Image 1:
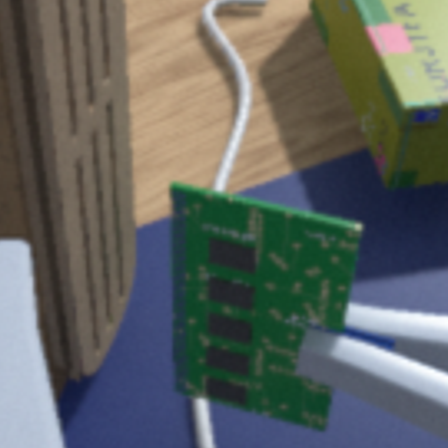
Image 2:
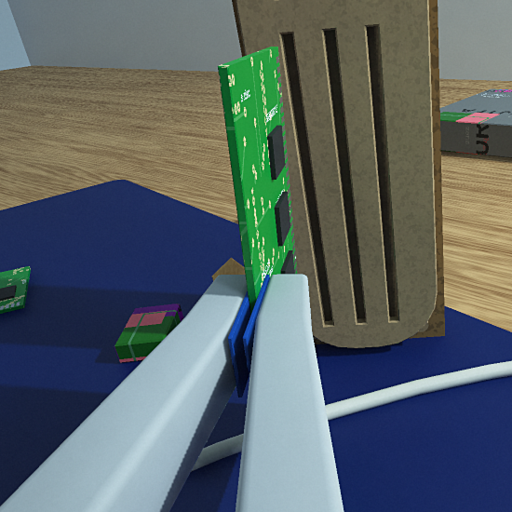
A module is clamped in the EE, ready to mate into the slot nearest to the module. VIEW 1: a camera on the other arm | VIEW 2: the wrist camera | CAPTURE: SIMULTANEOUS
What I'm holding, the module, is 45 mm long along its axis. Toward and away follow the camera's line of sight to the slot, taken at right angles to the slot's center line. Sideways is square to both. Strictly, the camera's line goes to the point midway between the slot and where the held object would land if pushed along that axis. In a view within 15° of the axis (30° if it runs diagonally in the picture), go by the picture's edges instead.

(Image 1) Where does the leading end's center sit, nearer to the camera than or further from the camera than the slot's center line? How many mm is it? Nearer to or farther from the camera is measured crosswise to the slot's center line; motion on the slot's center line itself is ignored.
Nearer, 1 mm
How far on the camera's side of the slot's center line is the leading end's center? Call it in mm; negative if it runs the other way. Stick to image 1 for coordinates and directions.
+1
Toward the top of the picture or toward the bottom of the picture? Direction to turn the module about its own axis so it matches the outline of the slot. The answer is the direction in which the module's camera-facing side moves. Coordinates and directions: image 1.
Down
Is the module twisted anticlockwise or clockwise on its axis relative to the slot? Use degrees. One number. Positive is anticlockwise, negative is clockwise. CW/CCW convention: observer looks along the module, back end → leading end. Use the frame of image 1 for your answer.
-4
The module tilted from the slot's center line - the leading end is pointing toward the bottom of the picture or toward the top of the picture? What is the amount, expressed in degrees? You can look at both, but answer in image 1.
Down, 1°
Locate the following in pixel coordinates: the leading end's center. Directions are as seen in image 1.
[172, 297]
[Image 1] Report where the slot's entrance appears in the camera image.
[89, 267]
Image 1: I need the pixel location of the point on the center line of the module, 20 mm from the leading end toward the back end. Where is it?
[246, 315]
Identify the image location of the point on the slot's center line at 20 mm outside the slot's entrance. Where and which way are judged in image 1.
[160, 286]
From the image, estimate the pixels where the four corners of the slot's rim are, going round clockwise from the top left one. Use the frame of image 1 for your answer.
[80, 158], [99, 348], [96, 355], [76, 166]
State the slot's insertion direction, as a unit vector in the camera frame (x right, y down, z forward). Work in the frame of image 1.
[-0.94, -0.27, 0.20]
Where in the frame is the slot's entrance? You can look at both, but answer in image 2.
[310, 199]
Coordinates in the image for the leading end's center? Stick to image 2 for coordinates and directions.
[290, 231]
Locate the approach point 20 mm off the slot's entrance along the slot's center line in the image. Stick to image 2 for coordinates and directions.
[302, 224]
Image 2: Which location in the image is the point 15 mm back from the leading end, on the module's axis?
[281, 254]
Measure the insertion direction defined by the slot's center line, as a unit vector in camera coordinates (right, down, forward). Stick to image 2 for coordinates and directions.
[0.00, -0.52, 0.85]
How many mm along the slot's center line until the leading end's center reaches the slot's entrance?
24 mm
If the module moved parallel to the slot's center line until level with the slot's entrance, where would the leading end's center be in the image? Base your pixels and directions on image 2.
[302, 199]
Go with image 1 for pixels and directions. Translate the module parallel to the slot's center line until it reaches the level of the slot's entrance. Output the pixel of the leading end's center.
[85, 274]
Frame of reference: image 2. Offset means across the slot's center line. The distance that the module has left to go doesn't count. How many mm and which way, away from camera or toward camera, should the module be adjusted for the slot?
1 mm toward the camera.
